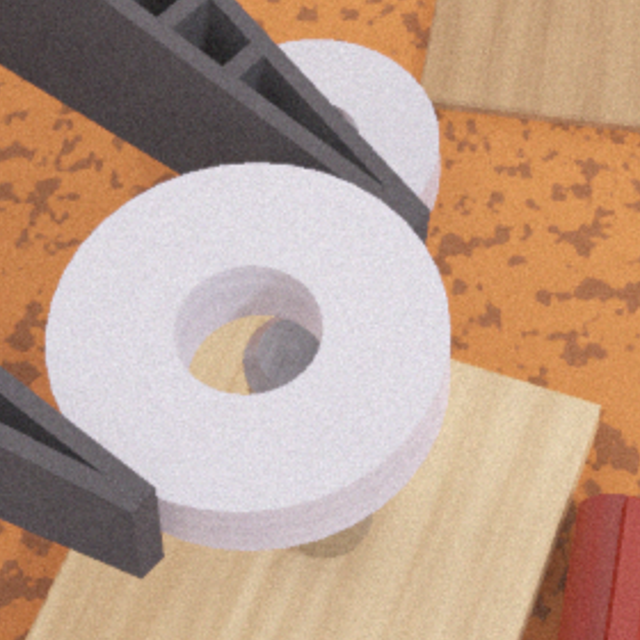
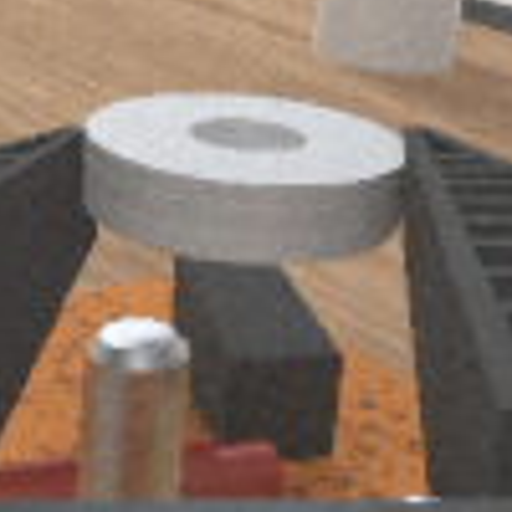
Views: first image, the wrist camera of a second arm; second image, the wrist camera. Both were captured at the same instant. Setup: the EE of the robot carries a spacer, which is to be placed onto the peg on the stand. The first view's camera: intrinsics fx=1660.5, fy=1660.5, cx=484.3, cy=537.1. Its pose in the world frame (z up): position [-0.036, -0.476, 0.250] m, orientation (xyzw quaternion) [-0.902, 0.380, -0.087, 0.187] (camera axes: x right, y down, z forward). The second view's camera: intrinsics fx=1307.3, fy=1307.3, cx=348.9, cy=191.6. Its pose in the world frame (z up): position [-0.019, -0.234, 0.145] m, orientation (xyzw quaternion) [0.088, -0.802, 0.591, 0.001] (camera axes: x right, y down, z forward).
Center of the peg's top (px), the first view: (297, 351)
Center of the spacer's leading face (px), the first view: (259, 376)
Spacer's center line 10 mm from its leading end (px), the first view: (248, 329)
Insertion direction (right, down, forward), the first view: [-0.02, 0.40, 0.92]
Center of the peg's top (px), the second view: (138, 334)
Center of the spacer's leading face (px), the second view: (242, 207)
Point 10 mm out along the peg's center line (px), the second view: (143, 265)
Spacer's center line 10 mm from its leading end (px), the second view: (248, 135)
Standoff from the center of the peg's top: 17.3 mm
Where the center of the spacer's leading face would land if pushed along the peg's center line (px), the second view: (232, 325)
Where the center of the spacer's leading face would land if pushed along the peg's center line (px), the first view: (274, 447)
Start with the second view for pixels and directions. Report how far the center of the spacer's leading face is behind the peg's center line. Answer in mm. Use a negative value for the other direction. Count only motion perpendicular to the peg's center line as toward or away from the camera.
5.0
